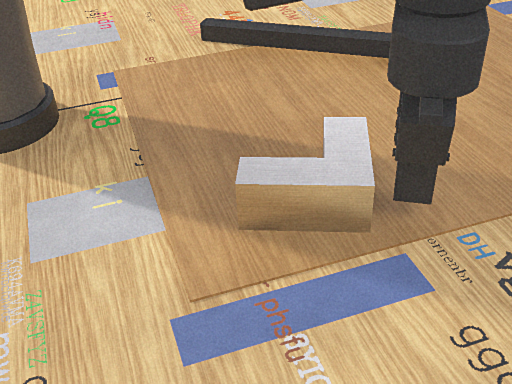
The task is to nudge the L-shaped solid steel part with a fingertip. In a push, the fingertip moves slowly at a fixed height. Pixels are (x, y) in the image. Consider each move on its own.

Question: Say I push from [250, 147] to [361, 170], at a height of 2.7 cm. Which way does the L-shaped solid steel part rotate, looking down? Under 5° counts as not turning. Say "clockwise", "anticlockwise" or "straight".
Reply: clockwise

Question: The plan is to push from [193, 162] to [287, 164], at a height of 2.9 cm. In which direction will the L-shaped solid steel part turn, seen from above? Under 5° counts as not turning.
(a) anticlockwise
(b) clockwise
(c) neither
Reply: c

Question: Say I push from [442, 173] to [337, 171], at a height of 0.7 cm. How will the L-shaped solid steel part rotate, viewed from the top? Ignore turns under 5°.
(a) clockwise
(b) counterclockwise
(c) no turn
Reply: b

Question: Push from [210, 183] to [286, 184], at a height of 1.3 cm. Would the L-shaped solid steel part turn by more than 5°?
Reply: No.

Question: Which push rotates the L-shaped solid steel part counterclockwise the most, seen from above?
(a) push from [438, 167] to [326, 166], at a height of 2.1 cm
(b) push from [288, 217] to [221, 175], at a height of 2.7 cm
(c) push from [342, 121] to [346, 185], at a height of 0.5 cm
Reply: (a)

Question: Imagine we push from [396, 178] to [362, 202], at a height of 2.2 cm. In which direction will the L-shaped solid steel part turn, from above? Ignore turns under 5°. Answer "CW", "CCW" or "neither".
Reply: CW

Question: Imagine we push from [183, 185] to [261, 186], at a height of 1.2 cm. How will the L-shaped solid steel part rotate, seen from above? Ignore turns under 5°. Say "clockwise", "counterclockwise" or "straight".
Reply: straight
